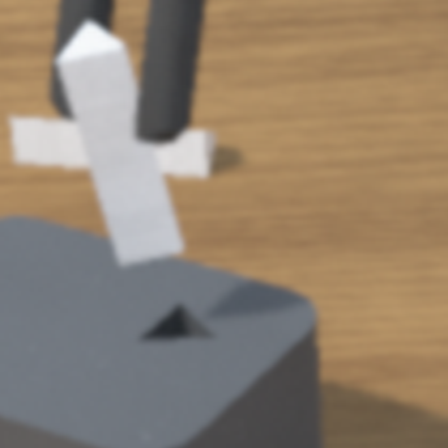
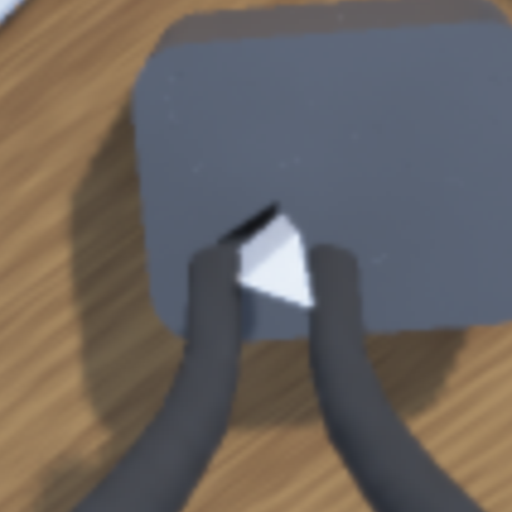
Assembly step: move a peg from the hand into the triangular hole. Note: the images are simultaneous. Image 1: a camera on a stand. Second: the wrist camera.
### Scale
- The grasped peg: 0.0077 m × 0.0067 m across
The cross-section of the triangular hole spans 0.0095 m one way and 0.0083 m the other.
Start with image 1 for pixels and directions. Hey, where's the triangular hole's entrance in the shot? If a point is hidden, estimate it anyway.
(178, 326)
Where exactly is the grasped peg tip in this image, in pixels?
(151, 247)
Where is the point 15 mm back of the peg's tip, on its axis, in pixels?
(120, 145)
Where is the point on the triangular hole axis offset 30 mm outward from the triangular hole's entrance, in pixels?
(162, 107)
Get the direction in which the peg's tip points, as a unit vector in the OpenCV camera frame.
[0.20, 0.75, 0.63]
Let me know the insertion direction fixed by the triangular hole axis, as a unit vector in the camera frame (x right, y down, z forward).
[0.04, 0.83, 0.55]
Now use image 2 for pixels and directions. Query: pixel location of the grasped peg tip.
(269, 248)
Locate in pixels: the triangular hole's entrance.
(258, 238)
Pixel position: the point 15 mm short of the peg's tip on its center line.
(276, 260)
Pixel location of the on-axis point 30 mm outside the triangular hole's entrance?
(250, 310)
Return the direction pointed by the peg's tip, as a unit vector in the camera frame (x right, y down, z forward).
[-0.04, 0.01, 1.00]
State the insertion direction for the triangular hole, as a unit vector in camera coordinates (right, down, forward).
[0.03, -0.17, 0.99]
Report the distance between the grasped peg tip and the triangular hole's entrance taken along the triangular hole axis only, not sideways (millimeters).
11.6
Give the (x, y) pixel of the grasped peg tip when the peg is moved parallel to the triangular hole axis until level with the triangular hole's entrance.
(271, 224)
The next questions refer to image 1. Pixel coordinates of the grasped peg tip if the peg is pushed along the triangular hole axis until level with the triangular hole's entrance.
(157, 330)
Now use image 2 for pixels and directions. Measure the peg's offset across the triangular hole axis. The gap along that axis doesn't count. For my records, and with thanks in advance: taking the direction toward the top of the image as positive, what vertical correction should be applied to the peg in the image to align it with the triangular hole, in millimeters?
-1.9 mm
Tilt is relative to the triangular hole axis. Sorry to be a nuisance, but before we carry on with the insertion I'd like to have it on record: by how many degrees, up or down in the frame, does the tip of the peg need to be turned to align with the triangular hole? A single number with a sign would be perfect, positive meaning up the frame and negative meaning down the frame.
+10°
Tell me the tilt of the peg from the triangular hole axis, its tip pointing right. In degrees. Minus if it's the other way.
-4
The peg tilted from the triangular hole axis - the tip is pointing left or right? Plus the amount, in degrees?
4° left
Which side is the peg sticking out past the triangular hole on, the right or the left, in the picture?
right
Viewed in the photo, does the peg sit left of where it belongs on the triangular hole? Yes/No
No
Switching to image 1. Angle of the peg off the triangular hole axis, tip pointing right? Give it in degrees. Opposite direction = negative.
+10
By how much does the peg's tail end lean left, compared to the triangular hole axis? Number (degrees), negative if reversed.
+10
